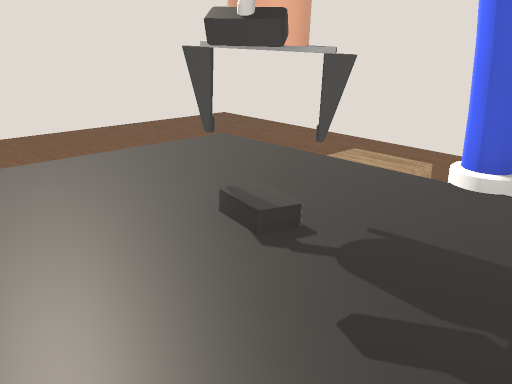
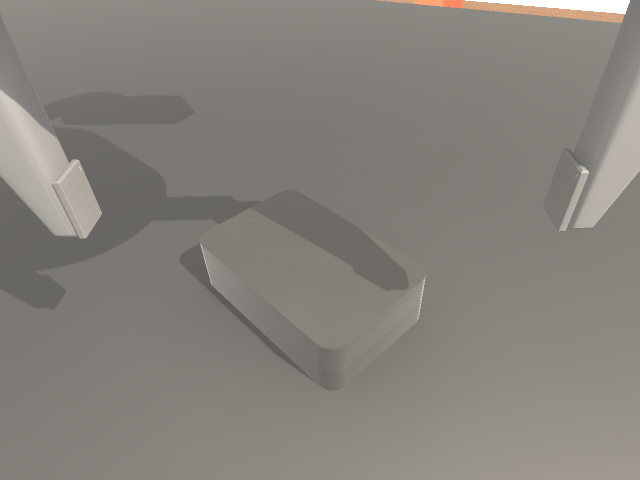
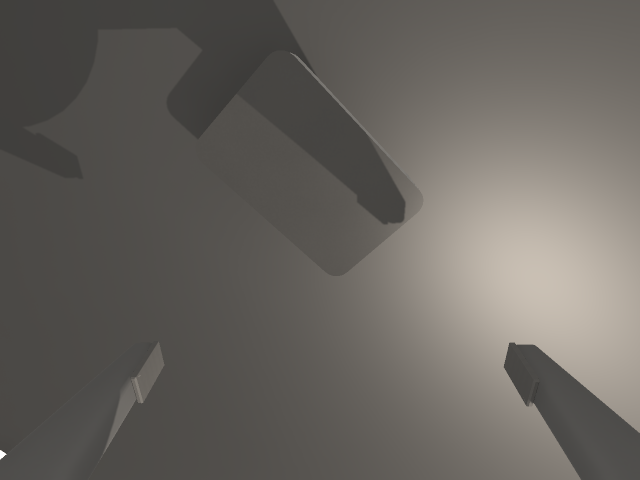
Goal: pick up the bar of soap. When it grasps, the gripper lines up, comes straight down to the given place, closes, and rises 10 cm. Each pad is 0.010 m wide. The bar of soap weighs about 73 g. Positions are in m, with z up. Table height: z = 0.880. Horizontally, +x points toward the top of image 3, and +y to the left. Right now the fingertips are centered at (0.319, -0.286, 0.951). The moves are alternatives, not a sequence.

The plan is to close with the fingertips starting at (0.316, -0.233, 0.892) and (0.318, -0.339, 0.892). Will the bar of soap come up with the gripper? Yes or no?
No

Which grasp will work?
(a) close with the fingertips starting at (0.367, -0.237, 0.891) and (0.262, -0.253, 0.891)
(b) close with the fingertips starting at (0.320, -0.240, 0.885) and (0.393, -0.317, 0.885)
(b)

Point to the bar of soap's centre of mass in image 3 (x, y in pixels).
(313, 169)
